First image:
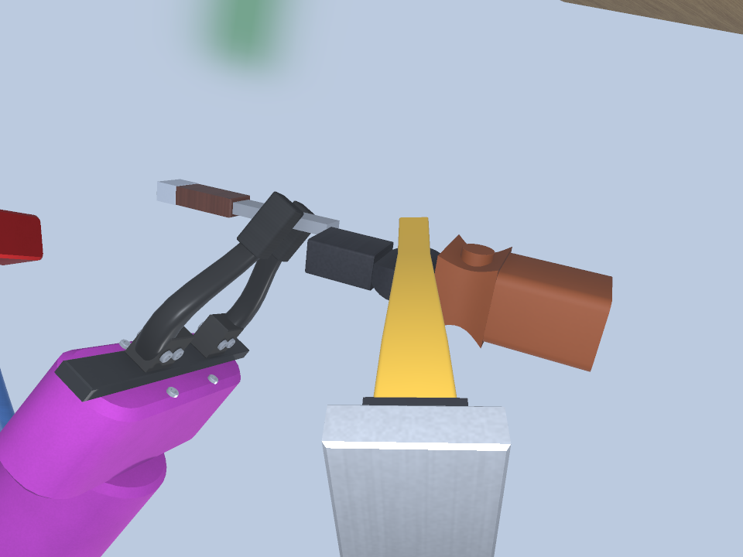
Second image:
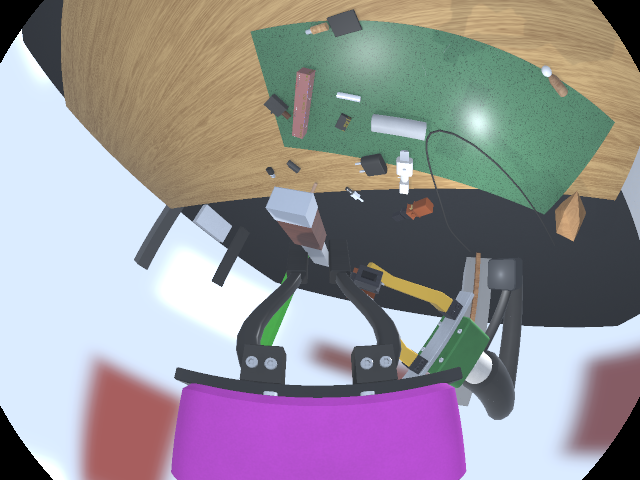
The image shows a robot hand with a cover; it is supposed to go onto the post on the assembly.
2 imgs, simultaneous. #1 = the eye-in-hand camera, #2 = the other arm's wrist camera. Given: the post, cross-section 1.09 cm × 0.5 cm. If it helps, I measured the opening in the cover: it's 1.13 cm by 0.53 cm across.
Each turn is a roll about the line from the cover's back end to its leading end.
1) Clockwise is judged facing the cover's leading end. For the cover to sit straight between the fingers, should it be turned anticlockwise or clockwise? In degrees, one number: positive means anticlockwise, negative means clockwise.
-17
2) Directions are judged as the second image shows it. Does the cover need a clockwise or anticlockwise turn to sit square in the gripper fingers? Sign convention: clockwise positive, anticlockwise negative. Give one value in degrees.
+17
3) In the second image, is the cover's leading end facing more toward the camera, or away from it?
Toward
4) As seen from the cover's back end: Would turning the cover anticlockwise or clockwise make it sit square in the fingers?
Anticlockwise
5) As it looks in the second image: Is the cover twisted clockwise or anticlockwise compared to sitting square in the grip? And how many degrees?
17 deg anticlockwise
